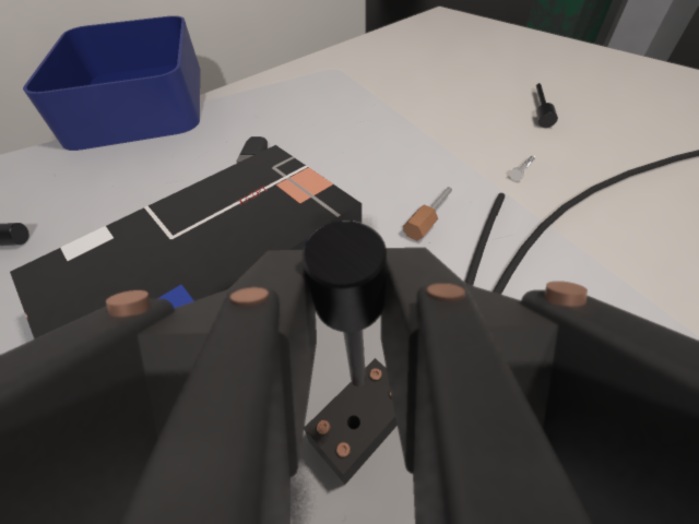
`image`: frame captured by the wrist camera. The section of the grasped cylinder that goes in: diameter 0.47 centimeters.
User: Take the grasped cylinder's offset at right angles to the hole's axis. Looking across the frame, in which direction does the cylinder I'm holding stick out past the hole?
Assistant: To the right.
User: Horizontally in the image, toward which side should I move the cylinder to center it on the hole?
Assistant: The left.
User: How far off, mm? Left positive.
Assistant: -2.4 mm
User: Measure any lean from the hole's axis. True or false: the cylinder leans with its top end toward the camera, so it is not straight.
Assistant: True
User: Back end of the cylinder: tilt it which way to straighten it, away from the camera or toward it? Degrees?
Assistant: Away from the camera, 4.7°
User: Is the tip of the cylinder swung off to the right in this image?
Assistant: Yes.
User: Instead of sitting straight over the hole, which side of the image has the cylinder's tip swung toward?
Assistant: Right
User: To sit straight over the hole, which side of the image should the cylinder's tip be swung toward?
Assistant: Left
